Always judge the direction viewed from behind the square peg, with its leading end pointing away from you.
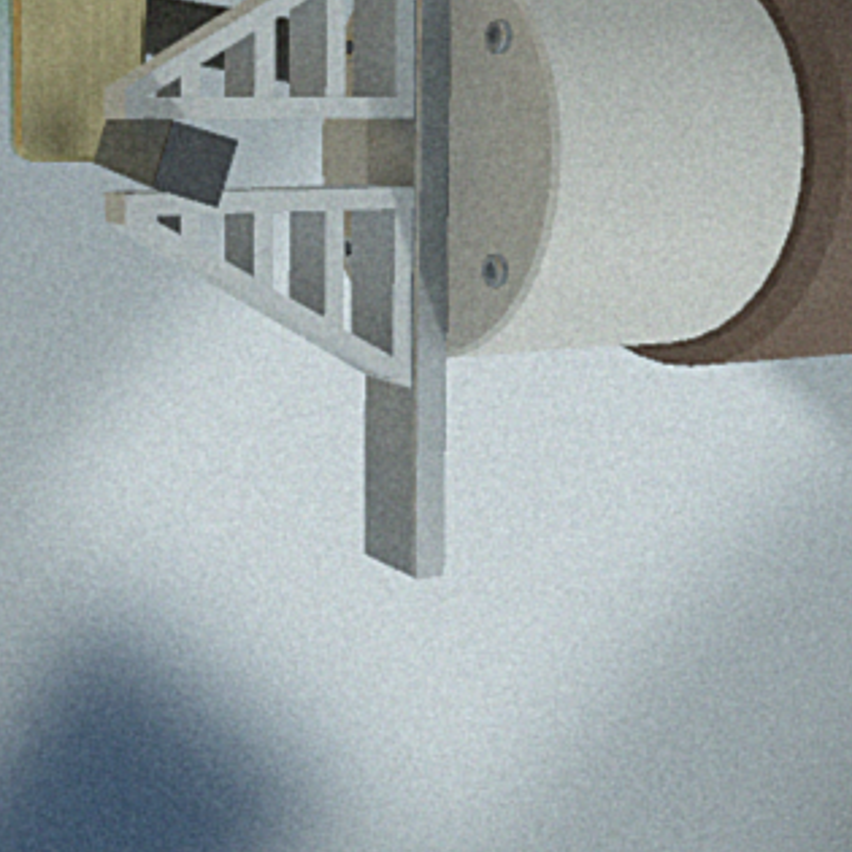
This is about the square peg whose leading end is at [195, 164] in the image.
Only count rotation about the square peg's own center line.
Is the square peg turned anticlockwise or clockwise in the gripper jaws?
Anticlockwise

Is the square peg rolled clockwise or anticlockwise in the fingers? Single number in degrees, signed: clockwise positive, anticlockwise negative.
-17
